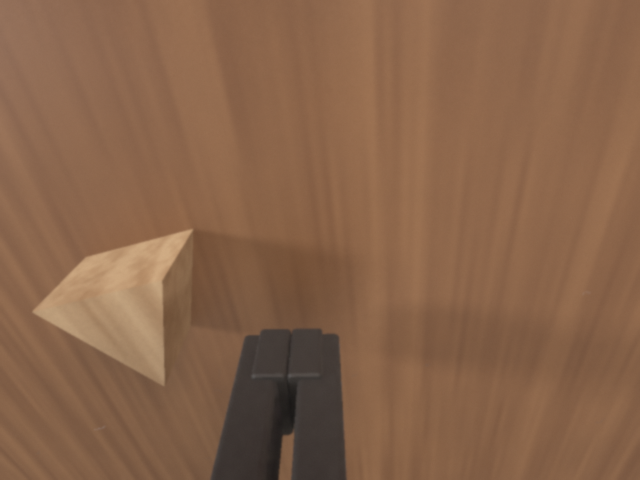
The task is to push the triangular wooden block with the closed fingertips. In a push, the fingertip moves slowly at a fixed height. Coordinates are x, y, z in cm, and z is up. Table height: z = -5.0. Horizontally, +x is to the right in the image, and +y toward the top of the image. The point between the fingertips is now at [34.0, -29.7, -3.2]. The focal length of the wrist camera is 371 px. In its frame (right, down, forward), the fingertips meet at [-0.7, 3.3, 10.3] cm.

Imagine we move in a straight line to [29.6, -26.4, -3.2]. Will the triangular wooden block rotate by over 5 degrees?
Yes

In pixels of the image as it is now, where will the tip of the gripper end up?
[99, 259]

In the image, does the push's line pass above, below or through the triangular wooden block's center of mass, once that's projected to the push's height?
Above it
